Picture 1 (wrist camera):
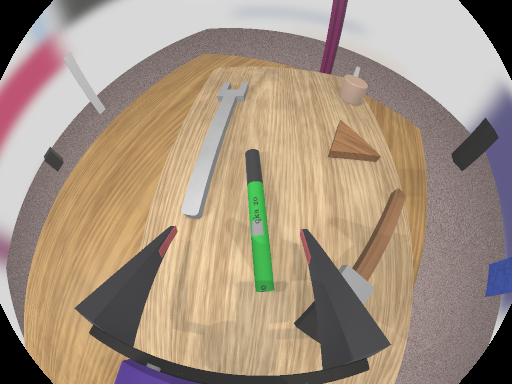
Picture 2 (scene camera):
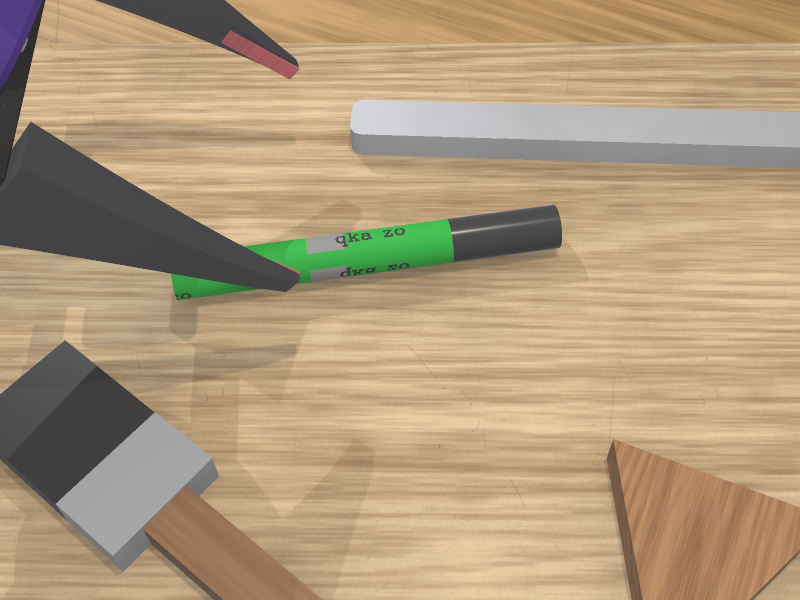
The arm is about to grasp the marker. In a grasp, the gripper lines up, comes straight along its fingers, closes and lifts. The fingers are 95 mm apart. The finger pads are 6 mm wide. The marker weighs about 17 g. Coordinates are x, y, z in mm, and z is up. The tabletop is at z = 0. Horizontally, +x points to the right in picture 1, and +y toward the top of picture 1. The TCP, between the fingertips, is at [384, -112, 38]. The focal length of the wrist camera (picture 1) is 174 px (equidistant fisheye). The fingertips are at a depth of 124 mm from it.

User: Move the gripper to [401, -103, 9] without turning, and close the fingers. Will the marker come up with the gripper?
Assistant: Yes.
